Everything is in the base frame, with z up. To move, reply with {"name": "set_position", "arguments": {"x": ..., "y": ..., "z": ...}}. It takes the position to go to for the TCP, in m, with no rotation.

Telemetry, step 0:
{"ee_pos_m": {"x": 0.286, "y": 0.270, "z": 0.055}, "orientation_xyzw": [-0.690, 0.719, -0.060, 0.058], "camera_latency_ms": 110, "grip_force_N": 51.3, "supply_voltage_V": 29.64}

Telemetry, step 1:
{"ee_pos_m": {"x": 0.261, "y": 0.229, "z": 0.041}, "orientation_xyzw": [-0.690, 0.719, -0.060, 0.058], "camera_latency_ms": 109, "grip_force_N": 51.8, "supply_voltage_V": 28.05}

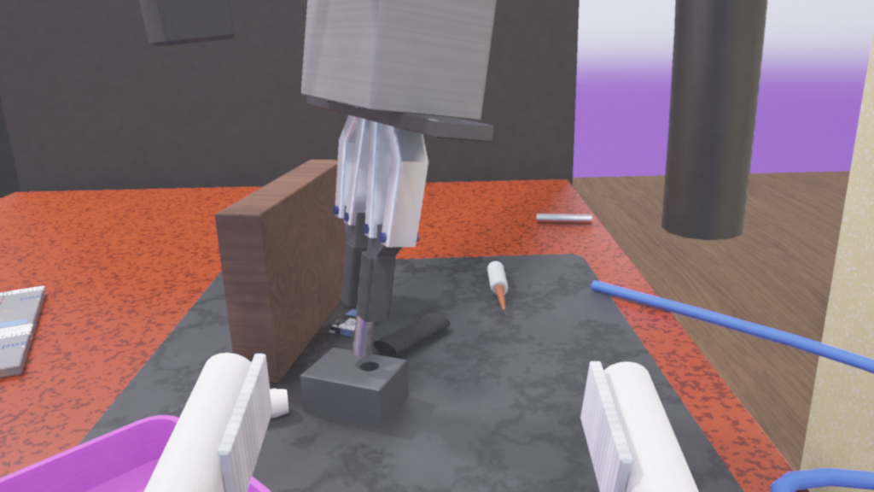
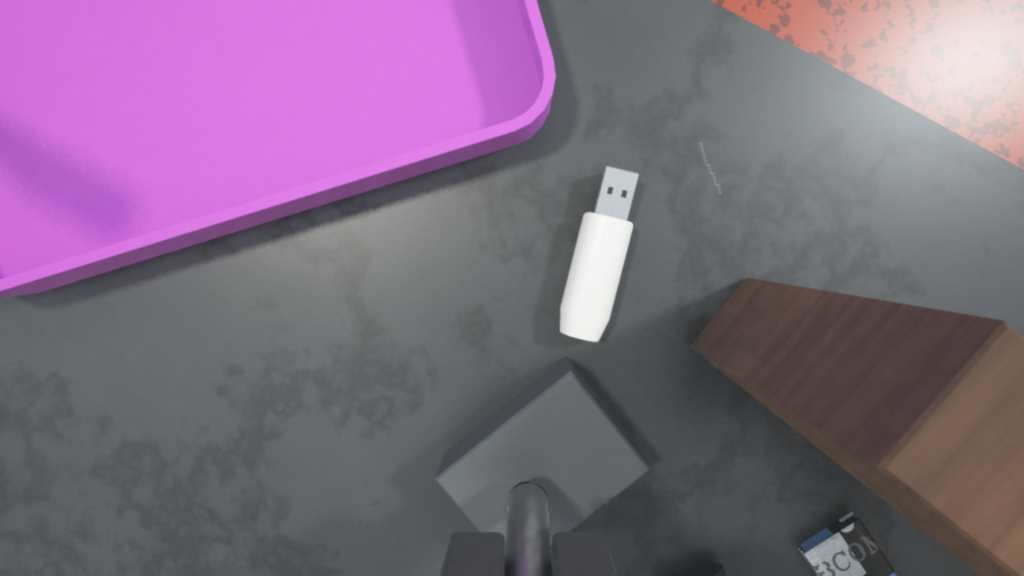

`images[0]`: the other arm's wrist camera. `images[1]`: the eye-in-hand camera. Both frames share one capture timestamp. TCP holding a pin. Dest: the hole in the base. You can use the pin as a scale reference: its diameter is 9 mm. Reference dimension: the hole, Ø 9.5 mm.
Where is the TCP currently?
{"x": 0.261, "y": 0.229, "z": 0.041}
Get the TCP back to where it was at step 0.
{"name": "set_position", "arguments": {"x": 0.286, "y": 0.270, "z": 0.055}}
